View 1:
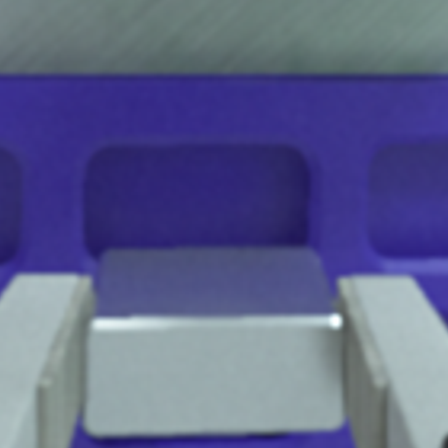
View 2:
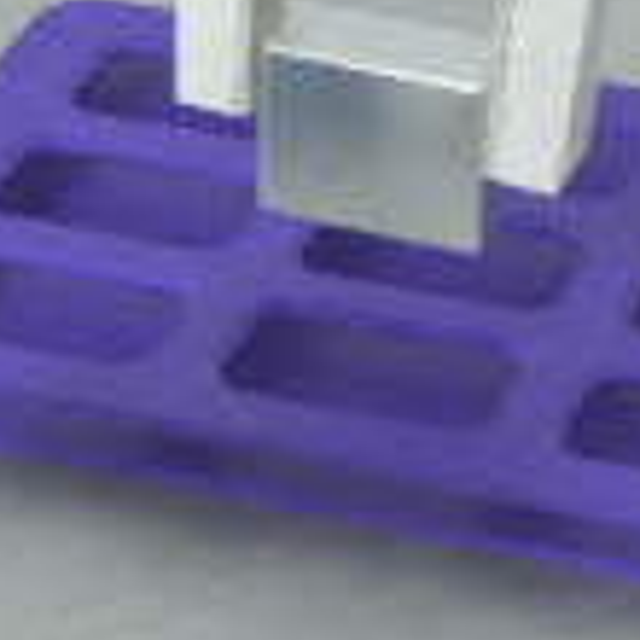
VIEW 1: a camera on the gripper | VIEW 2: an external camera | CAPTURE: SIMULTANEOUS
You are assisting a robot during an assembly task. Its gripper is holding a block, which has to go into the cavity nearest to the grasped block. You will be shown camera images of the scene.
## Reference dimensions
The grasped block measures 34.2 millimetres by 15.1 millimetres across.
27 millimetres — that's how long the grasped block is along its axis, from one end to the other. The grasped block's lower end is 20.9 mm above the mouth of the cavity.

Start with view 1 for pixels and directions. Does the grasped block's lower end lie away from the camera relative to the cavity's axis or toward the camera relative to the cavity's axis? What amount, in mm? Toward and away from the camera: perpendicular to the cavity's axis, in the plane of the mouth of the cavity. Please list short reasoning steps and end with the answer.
View 1: leading end at (208, 294), cavity at (198, 206)
View 2: leading end at (382, 209), cavity at (368, 362)
Let g be the gap along the axis, d the offset away from view 1's camera, and s the offset to the right in view 1
s ≈ -1.5 mm
In view 1 it looks 13.3 mm out along the axis: 0.27 g + 0.96 d + 0.01 s = 13.3
In view 2 it looks 21.5 mm out along the axis: 0.83 g + 0.56 d + 0.07 s = 21.5
Solving: g = 20.6 mm, d = 8.1 mm
So: away, 8.1 mm
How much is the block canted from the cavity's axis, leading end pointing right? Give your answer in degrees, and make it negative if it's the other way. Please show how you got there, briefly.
Leading end at (208, 294)
20 mm back along its center line: (214, 354)
If it were straight, that would be at (220, 348)
The difference has a component of 7.1 px left
At about 7.46 px/mm, that's 7.1 / 7.46 = 1.0 mm
Its tail end leans asin(1.0 / 20) = 3° that way, so its leading end points right
So: +3
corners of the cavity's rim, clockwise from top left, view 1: (84, 146), (311, 145), (309, 264), (82, 269)
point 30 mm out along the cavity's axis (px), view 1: (211, 262)
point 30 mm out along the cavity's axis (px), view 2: (364, 183)
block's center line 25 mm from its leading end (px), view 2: (388, 53)
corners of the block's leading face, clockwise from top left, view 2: (291, 164), (507, 210), (476, 256), (257, 209)
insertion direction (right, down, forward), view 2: [0.02, 0.82, 0.57]
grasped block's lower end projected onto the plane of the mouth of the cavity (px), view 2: (384, 332)
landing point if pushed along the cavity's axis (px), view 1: (199, 251)
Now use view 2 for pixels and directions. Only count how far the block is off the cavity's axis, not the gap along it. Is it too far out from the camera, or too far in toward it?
Too far out from the camera, 7.6 mm.
